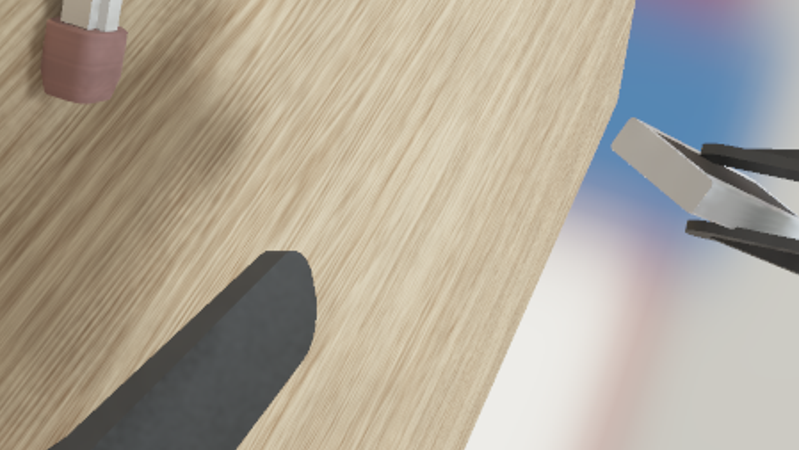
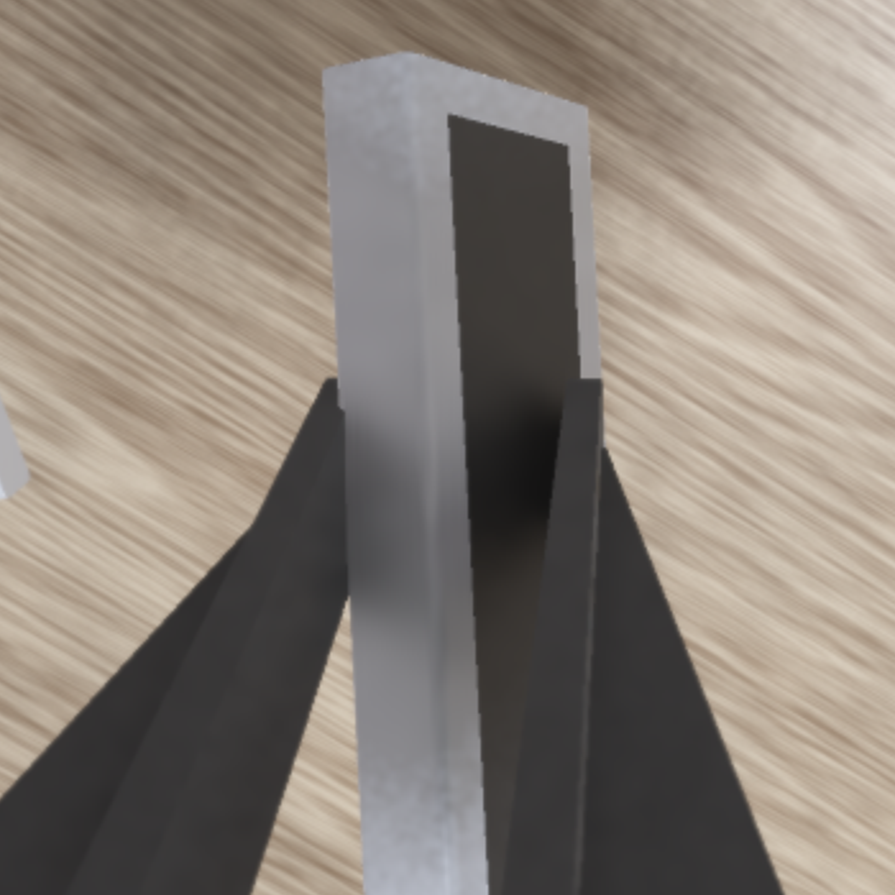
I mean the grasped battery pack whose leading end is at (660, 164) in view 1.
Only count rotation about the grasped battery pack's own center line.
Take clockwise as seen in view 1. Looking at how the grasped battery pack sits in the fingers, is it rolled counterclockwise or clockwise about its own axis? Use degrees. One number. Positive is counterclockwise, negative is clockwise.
-29.4
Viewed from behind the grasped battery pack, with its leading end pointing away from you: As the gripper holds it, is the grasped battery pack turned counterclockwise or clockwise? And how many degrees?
29.4 degrees counterclockwise
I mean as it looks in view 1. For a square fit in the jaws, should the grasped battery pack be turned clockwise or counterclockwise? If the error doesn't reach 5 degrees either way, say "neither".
Counterclockwise
